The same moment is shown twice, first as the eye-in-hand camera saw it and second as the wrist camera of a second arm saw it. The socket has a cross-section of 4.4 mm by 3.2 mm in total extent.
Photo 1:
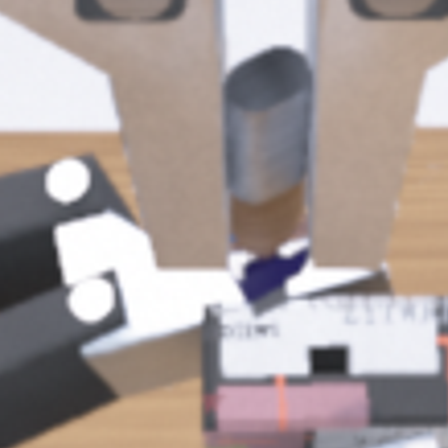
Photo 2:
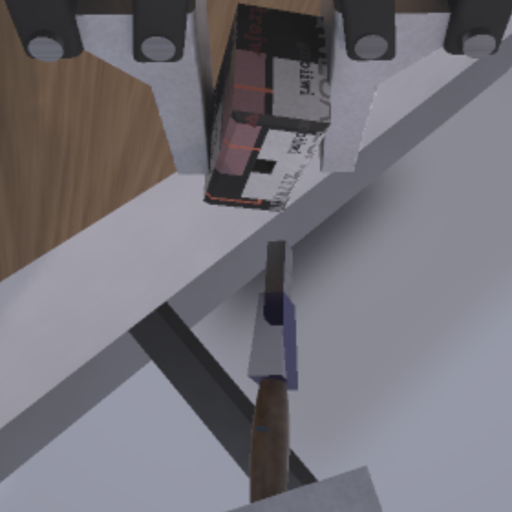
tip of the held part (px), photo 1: (265, 300)
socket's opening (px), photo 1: (329, 359)
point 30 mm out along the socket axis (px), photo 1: (339, 264)
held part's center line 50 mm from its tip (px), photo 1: (267, 98)
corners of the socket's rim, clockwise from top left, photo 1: (308, 345), (349, 345), (350, 373), (308, 374)
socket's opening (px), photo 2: (263, 166)
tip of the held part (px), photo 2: (280, 246)
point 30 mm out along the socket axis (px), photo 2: (259, 354)
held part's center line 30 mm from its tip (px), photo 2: (268, 472)
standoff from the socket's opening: 16.3 mm
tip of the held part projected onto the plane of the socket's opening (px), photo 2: (281, 147)
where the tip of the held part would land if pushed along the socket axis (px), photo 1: (265, 348)

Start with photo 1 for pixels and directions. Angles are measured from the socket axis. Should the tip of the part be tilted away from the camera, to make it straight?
No

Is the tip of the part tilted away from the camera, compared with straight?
Yes

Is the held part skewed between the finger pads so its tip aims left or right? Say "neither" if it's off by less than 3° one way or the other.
neither

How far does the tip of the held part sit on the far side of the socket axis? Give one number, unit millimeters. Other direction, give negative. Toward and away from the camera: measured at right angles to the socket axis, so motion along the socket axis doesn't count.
0.9

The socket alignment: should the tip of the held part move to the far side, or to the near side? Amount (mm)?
near side, 0.9 mm

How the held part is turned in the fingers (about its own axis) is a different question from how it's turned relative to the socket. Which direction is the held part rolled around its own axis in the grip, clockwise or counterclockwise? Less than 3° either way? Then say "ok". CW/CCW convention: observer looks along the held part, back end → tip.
counterclockwise

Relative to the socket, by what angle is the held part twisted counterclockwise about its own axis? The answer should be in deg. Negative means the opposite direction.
28

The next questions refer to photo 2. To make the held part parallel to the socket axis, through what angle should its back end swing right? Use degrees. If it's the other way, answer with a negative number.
2

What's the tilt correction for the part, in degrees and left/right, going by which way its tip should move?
2° left
